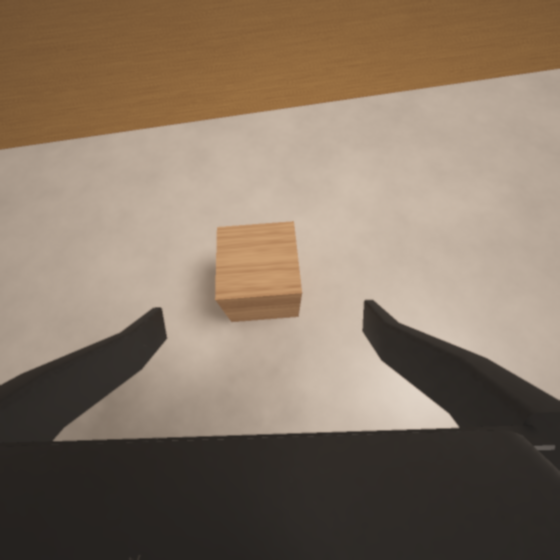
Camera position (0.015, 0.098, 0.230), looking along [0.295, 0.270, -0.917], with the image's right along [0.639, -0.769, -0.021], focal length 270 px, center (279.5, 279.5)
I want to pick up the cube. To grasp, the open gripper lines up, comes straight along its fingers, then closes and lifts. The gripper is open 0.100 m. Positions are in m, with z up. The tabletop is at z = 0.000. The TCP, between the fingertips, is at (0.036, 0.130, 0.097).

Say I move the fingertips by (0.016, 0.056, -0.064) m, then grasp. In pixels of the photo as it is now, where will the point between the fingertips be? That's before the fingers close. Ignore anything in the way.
(230, 282)

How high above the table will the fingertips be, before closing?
0.032 m

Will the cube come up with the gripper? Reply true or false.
false
